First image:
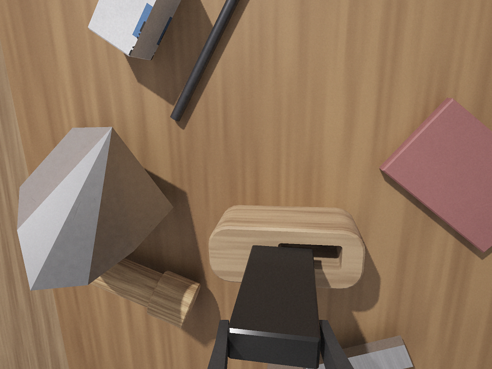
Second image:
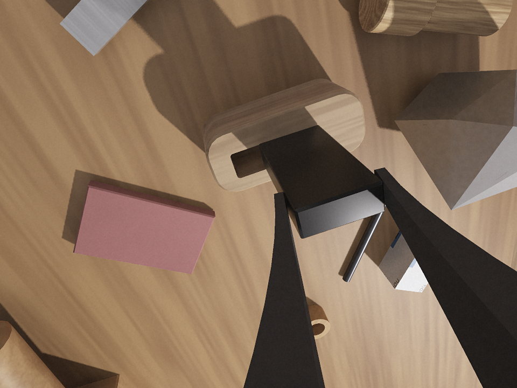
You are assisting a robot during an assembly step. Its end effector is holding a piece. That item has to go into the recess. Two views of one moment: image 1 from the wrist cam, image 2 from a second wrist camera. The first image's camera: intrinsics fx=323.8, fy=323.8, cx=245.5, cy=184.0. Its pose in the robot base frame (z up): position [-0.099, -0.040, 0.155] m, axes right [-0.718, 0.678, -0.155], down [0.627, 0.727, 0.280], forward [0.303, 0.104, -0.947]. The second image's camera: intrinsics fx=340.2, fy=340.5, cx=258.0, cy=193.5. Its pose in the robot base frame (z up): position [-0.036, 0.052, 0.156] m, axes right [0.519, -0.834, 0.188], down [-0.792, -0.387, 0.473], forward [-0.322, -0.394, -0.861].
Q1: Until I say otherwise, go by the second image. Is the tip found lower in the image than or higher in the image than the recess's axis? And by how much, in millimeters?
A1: higher, 3.5 mm
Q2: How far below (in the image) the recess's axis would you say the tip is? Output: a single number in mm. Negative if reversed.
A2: -3.5
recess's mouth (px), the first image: (309, 256)
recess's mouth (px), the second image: (264, 156)
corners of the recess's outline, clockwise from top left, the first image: (278, 243), (342, 246), (341, 270), (278, 266)
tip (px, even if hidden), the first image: (281, 257)
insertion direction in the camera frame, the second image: [-0.19, -0.47, 0.86]
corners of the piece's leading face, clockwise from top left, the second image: (260, 144), (317, 126), (320, 146), (265, 164)
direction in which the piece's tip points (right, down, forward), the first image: [0.16, -0.28, 0.95]
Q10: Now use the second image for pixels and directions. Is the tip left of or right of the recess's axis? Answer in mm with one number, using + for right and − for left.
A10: +9.5
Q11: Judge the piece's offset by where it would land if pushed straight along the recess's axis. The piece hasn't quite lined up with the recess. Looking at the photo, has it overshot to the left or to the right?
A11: It has overshot to the right.
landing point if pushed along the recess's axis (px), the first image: (281, 257)
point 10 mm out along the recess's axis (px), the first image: (310, 271)
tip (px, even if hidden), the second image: (291, 145)
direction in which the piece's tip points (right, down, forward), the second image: [-0.19, -0.47, 0.86]
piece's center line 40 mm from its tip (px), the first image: (274, 334)
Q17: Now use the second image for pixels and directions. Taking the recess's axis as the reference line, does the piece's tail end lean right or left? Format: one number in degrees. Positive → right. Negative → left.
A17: 0
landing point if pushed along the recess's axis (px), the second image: (290, 145)
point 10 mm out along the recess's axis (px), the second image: (270, 168)
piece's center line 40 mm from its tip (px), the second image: (333, 200)
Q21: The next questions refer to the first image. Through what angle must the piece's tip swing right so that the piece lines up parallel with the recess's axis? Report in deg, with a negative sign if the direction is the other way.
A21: 0
